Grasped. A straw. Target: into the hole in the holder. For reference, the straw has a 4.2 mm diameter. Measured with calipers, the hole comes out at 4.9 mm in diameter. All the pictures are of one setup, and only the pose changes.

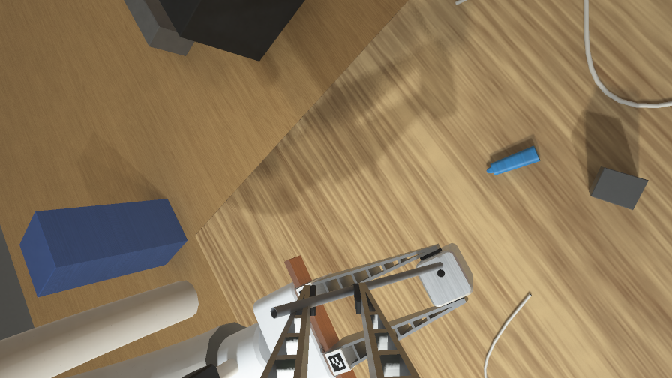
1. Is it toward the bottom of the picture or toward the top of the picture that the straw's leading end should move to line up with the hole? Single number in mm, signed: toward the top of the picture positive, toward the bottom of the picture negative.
-6
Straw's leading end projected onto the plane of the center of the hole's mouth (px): x=440, y=263

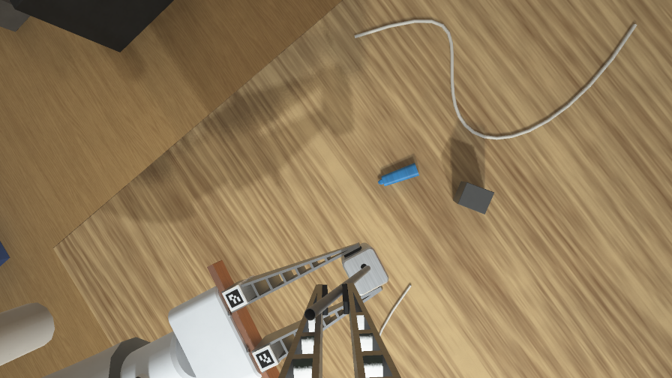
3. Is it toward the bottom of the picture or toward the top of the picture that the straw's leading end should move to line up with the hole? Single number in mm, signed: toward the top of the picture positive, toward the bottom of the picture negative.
-3
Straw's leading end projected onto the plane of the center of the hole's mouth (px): x=363, y=263

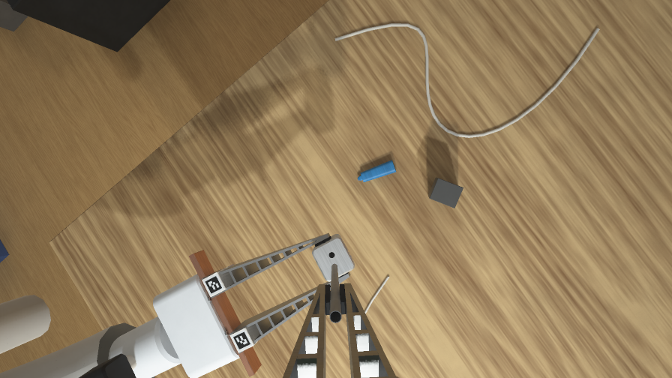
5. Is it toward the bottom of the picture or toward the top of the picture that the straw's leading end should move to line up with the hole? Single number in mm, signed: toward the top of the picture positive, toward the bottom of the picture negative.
3
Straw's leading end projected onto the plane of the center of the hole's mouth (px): x=334, y=258

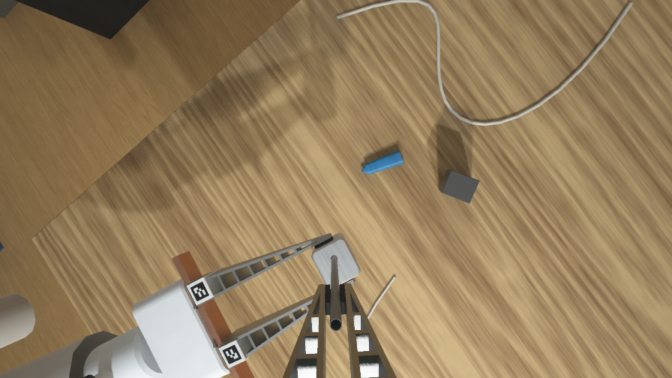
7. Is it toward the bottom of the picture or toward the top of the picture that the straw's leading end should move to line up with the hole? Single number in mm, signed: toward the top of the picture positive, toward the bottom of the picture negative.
-1
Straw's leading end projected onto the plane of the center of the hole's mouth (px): x=334, y=256

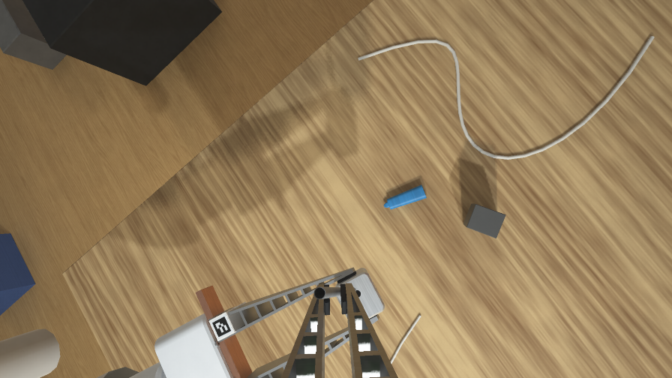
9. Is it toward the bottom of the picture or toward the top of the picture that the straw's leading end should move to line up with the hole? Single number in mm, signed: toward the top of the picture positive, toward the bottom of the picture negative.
-3
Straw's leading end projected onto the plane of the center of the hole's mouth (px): x=353, y=289

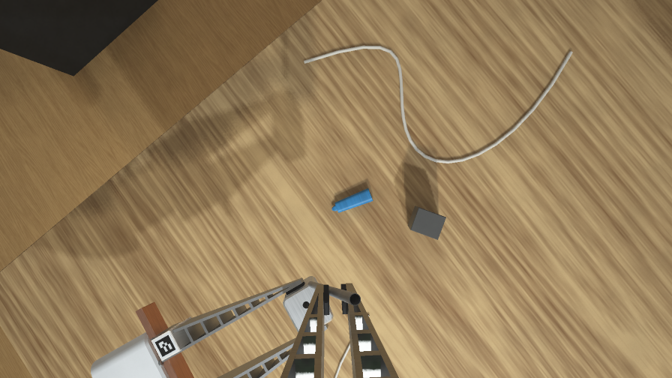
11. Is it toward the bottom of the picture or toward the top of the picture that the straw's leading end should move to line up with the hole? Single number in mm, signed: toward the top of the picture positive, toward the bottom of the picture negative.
-16
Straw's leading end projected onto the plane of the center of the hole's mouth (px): x=310, y=282

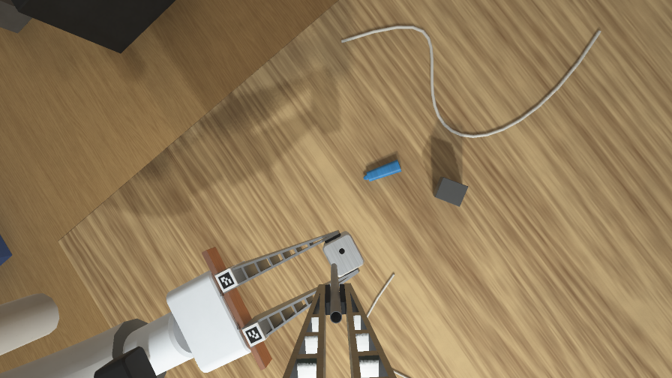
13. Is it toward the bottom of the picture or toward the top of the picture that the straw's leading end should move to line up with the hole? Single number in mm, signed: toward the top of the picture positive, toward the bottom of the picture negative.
5
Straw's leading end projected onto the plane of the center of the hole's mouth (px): x=333, y=257

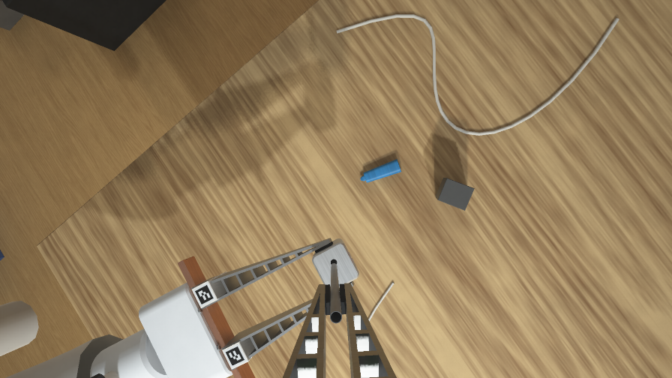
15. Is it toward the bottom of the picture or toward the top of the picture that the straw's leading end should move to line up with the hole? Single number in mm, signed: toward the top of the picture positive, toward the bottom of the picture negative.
0
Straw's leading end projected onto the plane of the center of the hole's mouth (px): x=333, y=262
